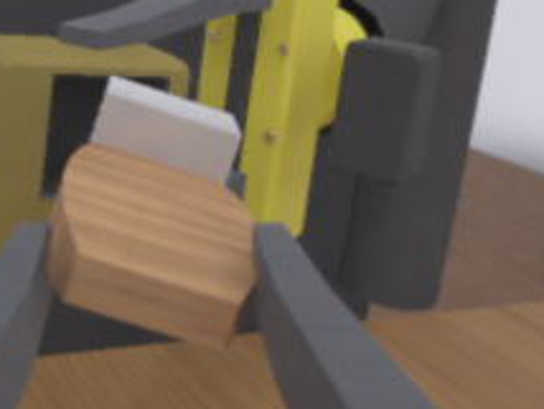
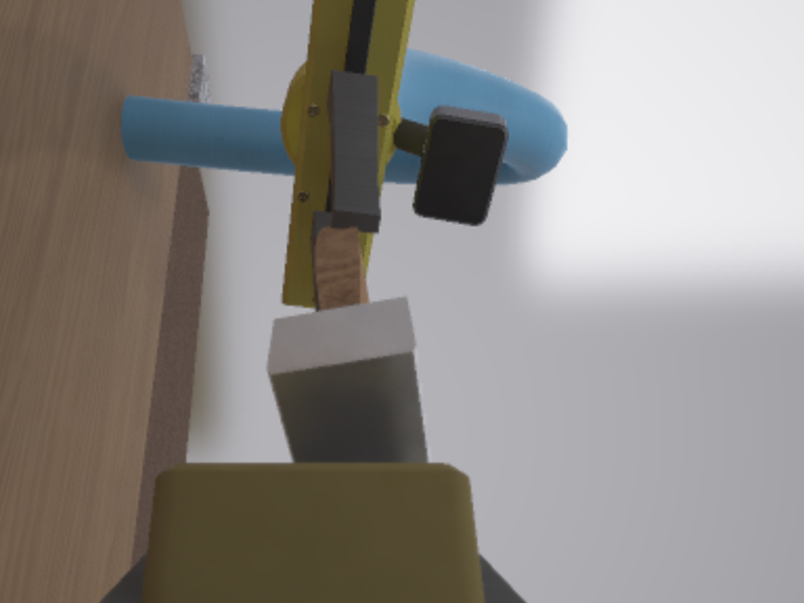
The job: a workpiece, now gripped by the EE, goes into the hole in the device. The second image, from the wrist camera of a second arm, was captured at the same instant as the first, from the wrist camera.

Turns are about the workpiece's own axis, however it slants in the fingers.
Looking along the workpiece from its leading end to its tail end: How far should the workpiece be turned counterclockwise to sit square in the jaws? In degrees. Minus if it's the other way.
-18
